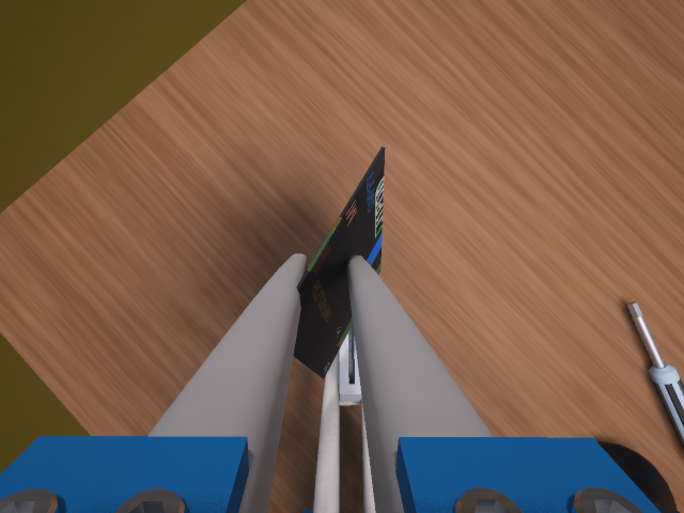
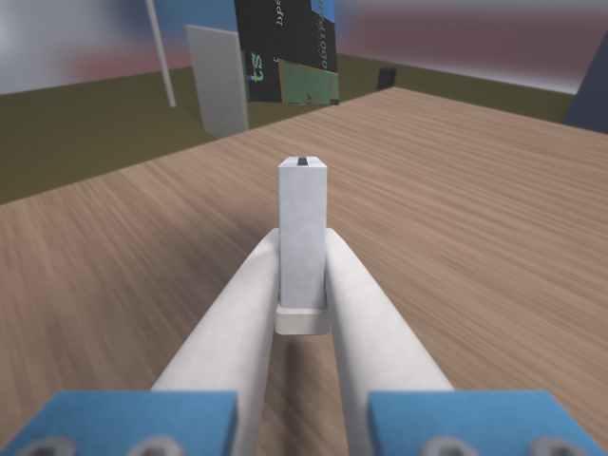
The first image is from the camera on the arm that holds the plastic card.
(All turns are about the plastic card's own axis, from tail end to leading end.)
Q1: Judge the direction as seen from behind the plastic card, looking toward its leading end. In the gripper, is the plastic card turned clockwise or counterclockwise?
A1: Clockwise
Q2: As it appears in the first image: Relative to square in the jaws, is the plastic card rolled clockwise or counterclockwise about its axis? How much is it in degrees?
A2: Clockwise, 28°
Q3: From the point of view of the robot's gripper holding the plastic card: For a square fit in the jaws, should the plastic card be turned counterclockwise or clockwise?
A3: Counterclockwise
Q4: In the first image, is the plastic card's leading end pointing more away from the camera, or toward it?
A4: Away
